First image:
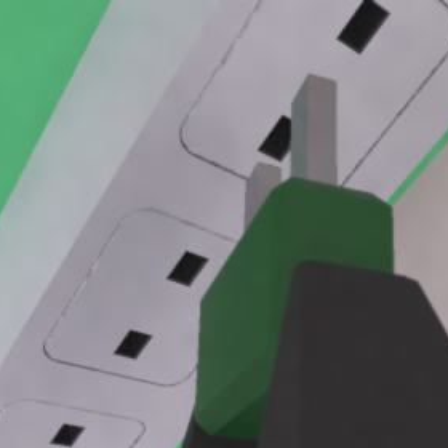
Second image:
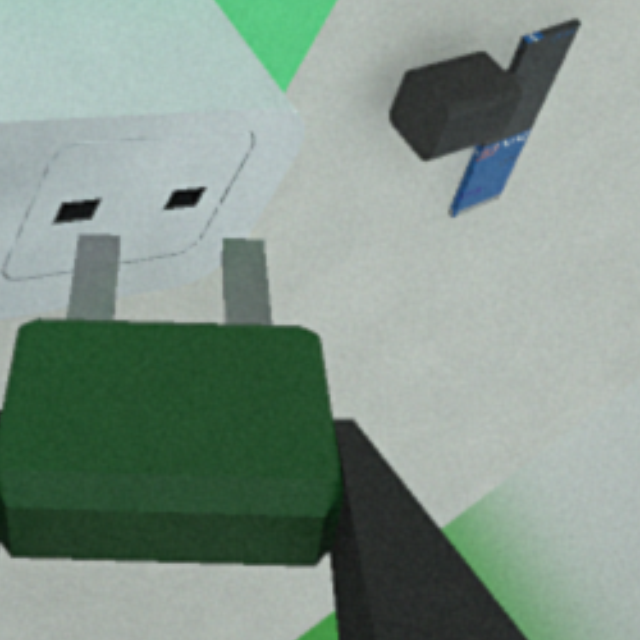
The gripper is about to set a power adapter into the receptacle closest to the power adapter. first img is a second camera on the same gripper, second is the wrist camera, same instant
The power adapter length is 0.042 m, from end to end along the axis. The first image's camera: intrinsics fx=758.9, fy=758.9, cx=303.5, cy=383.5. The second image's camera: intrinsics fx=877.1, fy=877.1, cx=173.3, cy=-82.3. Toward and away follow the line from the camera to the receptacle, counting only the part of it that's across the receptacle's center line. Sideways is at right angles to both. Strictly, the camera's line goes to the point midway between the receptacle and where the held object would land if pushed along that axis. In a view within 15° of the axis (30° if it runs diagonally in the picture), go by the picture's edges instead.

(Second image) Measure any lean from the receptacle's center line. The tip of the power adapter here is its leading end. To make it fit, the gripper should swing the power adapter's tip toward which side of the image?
Left
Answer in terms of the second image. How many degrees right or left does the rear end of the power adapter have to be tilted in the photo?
22° right.
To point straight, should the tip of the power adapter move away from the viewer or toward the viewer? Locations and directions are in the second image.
toward
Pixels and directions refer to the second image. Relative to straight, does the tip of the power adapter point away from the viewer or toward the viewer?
away
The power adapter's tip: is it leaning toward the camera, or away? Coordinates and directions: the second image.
away
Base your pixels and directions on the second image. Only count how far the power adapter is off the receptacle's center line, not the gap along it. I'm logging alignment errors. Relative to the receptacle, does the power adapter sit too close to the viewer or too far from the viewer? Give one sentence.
It sits too close to the viewer.
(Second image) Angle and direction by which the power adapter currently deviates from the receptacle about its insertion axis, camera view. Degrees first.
21° counterclockwise
